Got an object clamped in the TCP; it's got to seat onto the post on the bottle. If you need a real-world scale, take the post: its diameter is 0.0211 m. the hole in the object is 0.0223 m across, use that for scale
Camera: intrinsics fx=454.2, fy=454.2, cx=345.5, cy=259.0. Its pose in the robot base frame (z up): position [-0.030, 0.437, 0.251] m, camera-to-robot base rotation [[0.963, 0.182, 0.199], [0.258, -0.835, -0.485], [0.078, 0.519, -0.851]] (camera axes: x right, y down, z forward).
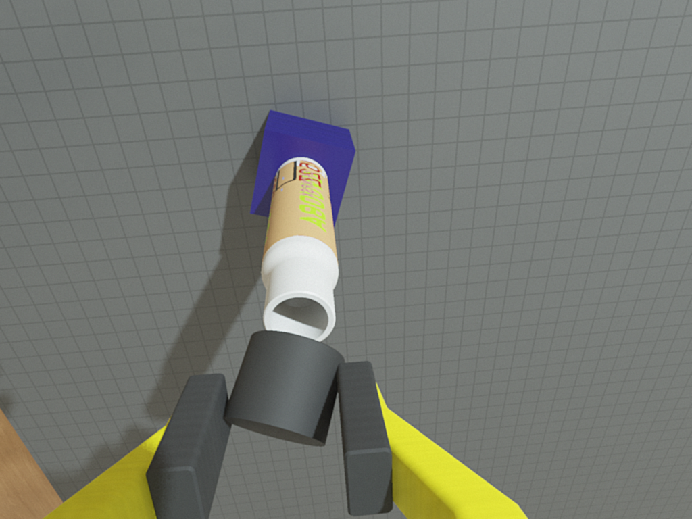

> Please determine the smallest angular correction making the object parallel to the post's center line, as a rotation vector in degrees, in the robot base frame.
[-33, 9, 0]
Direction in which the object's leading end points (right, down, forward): [0.22, -0.86, 0.47]
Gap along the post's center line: 13.5 mm
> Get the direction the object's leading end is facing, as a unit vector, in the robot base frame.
[0.15, 0.55, -0.82]
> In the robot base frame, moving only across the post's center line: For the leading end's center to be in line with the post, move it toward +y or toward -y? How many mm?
1.1 mm -y
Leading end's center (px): (298,349)
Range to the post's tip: 13.5 cm
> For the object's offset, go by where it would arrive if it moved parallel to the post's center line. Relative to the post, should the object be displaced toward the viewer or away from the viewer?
Away from the viewer
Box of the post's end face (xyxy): [264, 292, 333, 346]
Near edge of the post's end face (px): (299,292)
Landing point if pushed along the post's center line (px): (298,317)
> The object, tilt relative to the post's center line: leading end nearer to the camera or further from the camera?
Nearer
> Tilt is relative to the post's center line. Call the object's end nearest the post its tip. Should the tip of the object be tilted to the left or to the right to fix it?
The tip should be tilted to the left.
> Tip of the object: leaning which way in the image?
Right
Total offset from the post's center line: 1.2 mm
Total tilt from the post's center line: 35°
